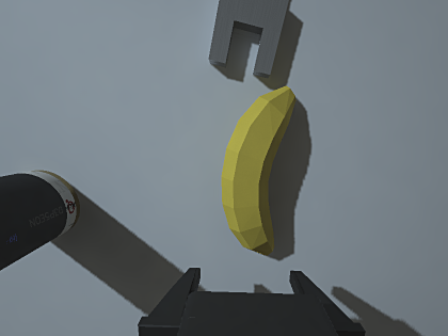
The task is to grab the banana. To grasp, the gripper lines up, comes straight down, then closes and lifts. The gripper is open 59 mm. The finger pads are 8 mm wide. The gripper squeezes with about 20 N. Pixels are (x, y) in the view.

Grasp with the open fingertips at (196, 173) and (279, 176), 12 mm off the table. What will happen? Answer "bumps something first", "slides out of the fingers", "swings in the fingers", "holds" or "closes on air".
holds
